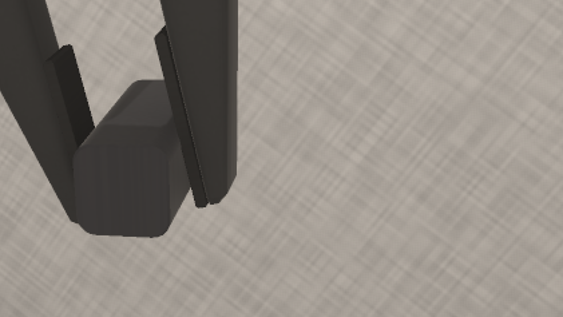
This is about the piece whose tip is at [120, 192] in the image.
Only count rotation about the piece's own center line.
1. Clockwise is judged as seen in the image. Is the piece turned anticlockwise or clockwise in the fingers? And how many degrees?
clockwise, 13°
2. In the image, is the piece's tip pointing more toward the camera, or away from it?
toward
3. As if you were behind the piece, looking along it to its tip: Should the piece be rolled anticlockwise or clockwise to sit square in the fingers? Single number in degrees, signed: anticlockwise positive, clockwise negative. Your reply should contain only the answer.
-13
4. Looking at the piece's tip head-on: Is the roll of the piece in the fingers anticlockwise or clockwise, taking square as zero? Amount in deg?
clockwise, 13°
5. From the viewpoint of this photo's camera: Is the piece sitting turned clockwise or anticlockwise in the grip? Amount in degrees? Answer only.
clockwise, 13°
